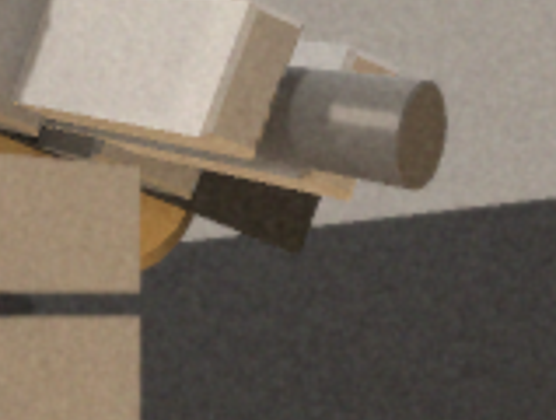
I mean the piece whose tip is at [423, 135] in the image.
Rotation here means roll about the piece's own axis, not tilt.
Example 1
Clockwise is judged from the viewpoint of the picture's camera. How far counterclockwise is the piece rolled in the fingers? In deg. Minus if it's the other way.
16.2
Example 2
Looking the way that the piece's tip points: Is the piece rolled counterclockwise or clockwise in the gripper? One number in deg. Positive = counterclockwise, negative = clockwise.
-16.2
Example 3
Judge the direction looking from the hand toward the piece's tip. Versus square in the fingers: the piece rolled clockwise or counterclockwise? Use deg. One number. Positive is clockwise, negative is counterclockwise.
16.2
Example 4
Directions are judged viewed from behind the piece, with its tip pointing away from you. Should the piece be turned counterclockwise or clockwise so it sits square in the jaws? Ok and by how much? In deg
16.2 degrees counterclockwise
